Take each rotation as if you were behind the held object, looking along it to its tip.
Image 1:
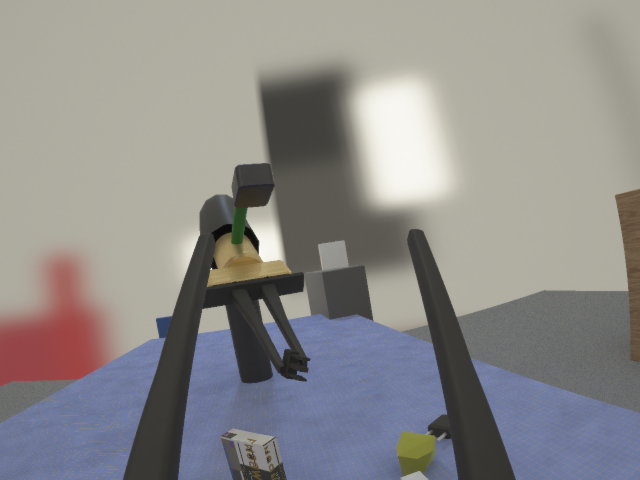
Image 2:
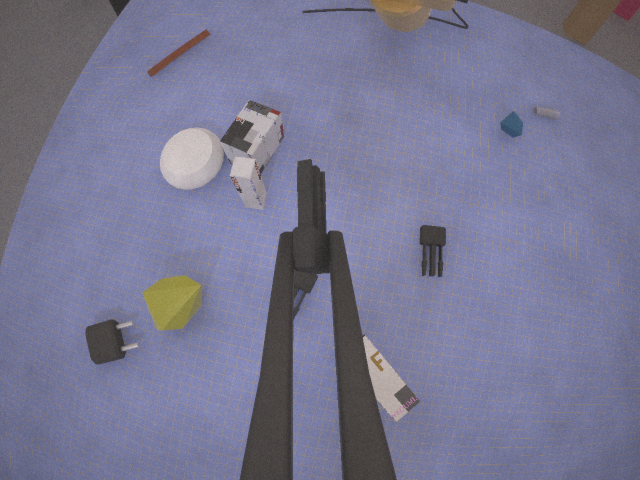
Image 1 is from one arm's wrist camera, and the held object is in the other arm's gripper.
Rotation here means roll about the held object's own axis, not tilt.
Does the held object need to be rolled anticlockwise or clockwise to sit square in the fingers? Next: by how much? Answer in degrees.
21.7° clockwise
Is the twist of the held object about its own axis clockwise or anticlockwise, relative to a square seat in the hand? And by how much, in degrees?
21.7° anticlockwise
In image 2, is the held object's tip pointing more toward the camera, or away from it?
away
